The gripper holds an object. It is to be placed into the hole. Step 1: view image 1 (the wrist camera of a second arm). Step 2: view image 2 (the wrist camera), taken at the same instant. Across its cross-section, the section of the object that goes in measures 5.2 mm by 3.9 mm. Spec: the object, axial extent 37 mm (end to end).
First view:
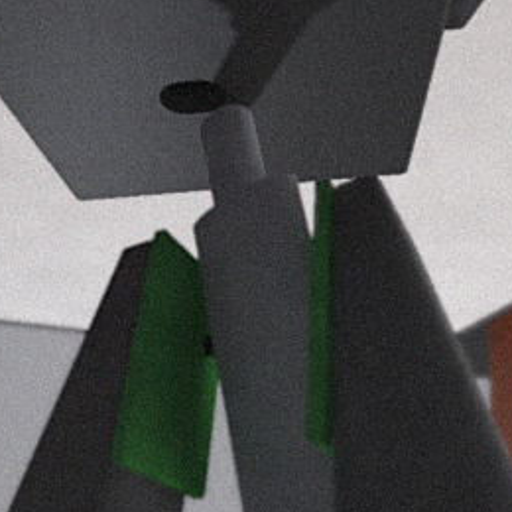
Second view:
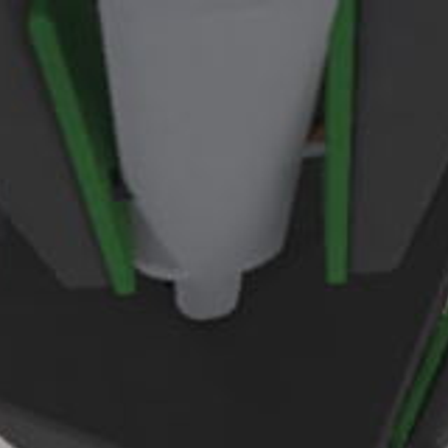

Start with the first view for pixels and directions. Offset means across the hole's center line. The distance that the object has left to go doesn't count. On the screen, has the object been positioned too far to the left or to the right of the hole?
It has been positioned too far to the right.
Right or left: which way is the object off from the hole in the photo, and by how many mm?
Right, 2.8 mm
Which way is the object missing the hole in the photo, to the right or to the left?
It's missing it to the right.
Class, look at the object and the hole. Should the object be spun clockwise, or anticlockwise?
clockwise
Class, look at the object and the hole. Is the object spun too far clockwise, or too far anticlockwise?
anticlockwise
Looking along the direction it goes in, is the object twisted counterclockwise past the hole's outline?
Yes.
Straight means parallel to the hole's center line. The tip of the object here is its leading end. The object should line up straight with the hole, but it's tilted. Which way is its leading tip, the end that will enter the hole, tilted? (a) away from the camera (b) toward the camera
a
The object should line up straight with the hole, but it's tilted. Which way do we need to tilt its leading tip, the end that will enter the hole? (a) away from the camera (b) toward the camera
b
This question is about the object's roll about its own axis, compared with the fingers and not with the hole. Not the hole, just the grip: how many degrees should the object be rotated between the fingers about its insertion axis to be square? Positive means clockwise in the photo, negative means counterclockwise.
9°
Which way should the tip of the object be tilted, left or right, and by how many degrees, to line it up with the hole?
Right, 8 degrees
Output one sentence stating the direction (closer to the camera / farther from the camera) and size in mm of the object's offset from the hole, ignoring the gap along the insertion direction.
The object is 1.9 mm farther from the camera.
